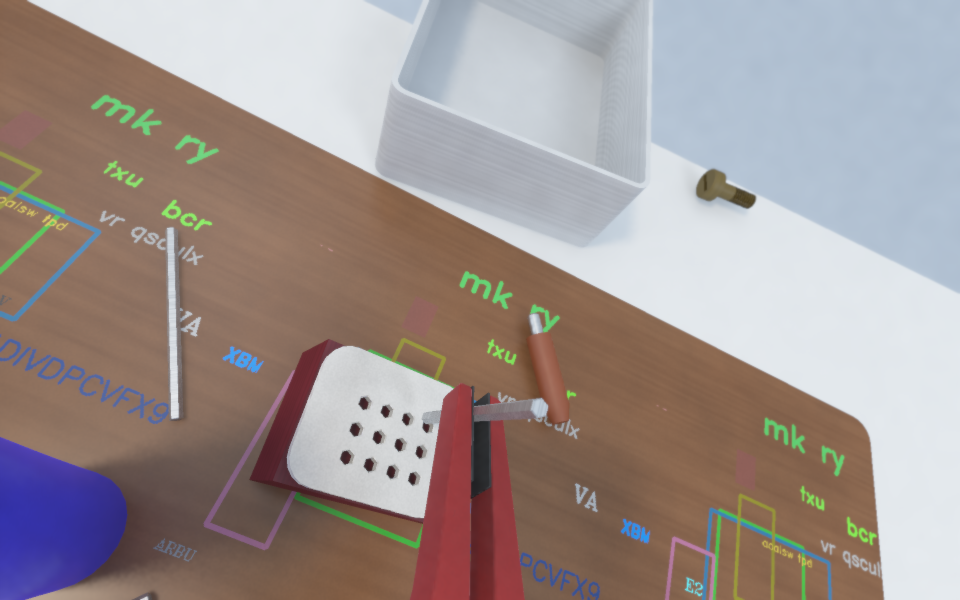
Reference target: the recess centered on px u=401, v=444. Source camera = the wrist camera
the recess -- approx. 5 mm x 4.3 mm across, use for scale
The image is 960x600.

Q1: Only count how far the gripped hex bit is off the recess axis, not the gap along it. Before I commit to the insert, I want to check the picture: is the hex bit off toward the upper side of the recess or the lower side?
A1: It's off toward the upper side in the picture.

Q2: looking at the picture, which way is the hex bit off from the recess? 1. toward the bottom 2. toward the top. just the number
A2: 2

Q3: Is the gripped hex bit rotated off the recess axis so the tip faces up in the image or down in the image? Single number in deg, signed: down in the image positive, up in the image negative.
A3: -3.0

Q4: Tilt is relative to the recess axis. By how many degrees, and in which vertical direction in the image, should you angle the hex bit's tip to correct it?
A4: 3.0° down

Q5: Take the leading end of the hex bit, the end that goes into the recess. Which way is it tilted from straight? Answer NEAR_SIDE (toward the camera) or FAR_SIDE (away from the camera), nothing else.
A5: FAR_SIDE

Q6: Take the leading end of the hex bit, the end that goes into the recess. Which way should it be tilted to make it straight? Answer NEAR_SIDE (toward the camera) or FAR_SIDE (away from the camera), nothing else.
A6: NEAR_SIDE

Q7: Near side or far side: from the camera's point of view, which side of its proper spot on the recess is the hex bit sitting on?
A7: Far side

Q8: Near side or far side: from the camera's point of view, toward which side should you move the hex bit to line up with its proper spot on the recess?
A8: Near side

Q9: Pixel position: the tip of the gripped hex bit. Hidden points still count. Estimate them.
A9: (427,417)

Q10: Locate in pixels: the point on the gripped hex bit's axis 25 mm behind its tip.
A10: (452,415)

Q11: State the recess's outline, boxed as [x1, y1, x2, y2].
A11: [395, 437, 407, 451]

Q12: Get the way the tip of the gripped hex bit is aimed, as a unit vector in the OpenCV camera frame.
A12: [-0.40, 0.24, 0.88]

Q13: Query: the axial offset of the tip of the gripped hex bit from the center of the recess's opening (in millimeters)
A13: 10.8

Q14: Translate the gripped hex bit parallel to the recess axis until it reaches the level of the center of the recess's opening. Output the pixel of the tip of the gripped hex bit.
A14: (412,421)

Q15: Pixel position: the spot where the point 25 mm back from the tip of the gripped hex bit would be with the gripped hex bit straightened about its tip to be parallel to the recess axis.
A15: (466,408)
